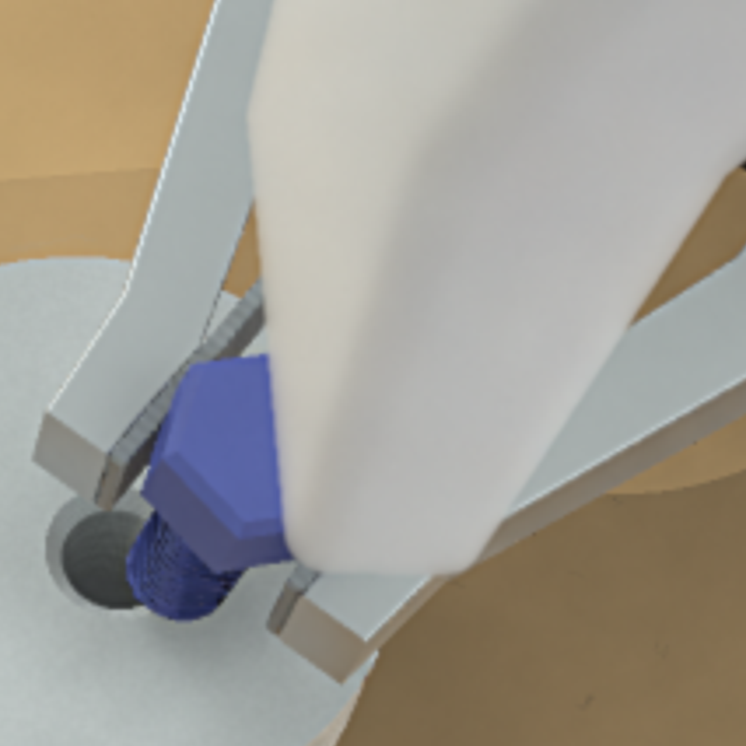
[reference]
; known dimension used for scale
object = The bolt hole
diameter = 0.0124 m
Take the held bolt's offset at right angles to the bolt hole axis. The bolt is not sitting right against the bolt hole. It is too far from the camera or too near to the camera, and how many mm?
Too near to the camera, by 1.5 mm.
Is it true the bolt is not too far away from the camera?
Yes
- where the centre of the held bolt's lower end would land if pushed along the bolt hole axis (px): (176, 579)
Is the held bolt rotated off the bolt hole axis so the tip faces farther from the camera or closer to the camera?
farther
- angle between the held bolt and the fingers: 91 degrees
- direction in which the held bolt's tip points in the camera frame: [-0.12, 0.41, 0.90]
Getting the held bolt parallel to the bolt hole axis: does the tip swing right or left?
right
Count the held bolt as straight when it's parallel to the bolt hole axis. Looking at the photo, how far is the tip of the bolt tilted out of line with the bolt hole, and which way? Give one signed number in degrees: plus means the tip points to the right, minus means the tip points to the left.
-7°
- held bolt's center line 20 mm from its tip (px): (222, 507)
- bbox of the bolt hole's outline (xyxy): [62, 501, 173, 602]
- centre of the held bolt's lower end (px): (177, 572)
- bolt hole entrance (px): (118, 551)
